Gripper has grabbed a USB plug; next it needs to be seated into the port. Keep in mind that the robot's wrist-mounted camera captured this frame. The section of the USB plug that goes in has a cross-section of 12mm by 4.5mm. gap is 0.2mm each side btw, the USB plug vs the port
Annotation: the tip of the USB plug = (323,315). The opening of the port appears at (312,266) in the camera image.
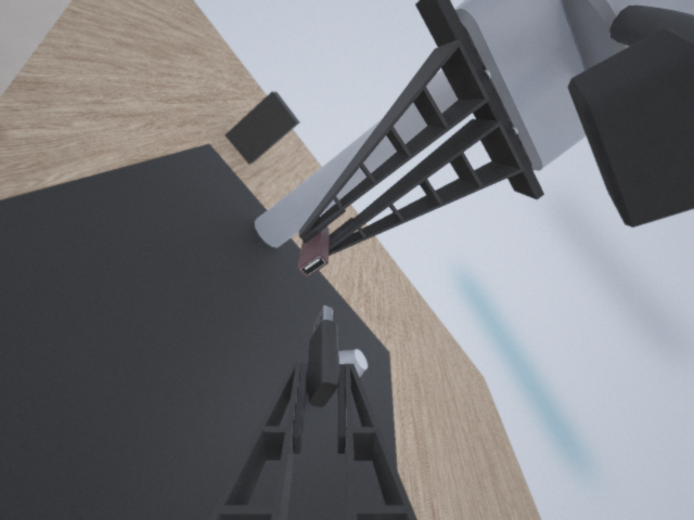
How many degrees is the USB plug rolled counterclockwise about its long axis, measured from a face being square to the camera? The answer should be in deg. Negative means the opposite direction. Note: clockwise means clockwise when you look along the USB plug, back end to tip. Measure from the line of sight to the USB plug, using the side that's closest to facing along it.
-25

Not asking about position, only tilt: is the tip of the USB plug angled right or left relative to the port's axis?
left

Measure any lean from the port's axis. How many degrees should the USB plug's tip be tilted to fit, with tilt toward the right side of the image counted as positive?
2°

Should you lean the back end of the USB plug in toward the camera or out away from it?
toward

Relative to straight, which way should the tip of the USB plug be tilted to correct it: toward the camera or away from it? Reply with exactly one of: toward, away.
away

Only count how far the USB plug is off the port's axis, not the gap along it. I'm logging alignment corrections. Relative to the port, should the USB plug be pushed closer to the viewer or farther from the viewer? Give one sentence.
It should be pushed closer to the viewer.

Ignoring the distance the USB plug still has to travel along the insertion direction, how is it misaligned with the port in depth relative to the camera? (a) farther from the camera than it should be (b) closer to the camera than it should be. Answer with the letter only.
a

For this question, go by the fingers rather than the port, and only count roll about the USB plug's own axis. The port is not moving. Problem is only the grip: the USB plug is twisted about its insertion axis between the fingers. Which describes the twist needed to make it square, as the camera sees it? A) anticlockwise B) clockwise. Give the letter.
A

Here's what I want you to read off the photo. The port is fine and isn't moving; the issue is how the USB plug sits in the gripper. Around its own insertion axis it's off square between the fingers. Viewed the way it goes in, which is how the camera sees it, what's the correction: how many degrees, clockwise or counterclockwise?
24 degrees counterclockwise

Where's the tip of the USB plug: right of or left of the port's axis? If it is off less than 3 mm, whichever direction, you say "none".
right

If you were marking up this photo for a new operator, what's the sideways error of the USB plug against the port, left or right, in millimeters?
Right, 7 mm

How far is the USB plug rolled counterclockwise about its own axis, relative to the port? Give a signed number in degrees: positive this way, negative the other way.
27
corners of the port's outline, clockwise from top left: (300,269), (319,256), (325,262), (306,275)
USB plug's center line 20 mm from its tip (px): (323,346)
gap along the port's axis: 30 mm
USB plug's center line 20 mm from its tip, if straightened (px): (321,345)
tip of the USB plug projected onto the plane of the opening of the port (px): (324,281)
